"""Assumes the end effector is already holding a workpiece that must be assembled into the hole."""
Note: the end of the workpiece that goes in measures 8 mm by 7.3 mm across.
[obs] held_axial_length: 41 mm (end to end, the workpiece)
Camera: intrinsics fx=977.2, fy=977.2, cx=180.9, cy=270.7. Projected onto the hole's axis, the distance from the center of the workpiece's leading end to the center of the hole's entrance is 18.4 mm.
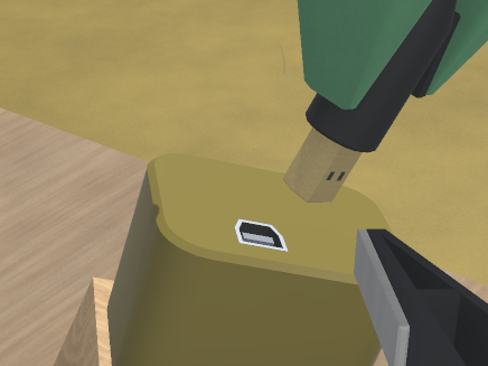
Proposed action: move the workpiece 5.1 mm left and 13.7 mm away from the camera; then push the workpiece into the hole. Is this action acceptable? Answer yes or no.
No. Swing the workpiece's back end 10° left and 6° towards the camera, pivoting on its leading end. Turn it 37° clockwise, as seen from its back end. Then make that move, and slide it straight in.
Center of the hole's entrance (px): (259, 234)
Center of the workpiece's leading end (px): (304, 191)
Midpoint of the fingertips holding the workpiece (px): (369, 91)
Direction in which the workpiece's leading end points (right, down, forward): [-0.44, 0.79, 0.43]
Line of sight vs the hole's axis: 62°
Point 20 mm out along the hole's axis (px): (292, 146)
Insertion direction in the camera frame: [-0.27, 0.81, 0.52]
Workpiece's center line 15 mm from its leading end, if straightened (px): (334, 115)
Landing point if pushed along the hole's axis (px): (272, 275)
